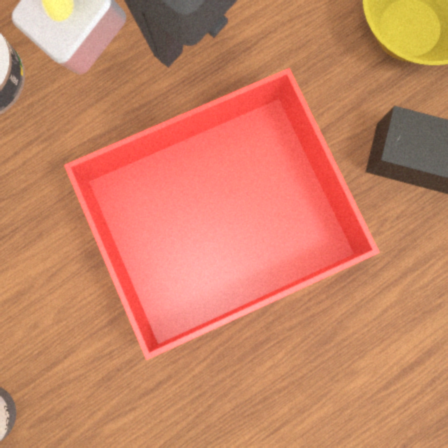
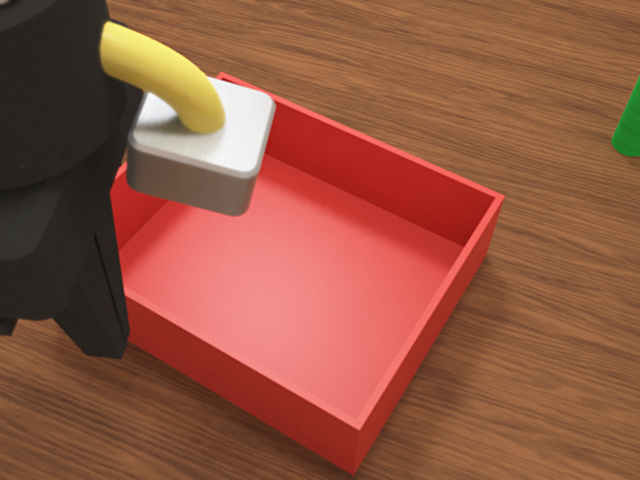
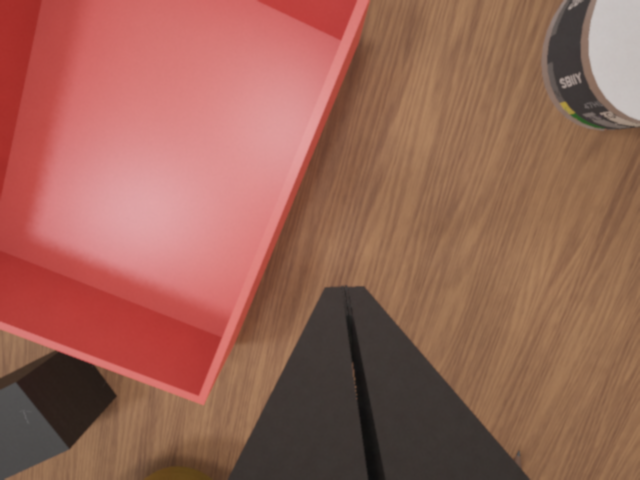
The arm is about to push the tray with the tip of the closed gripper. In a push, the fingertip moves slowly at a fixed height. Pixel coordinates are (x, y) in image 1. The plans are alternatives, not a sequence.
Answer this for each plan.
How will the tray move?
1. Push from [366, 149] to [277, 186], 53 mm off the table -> It slides along with almost no turn.
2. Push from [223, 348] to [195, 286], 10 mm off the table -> It slides, and turns clockwise by about 15° (seen from above).
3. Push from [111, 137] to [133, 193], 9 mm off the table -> It slides, and turns counterclockwise by about 15° (seen from above).
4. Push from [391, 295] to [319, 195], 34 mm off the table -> It slides, and turns counterclockwise by about 20° (seen from above).
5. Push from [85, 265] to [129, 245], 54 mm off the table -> It slides along with almost no turn.
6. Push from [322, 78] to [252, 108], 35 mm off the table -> It slides, and turns counterclockwise by about 15° (seen from above).
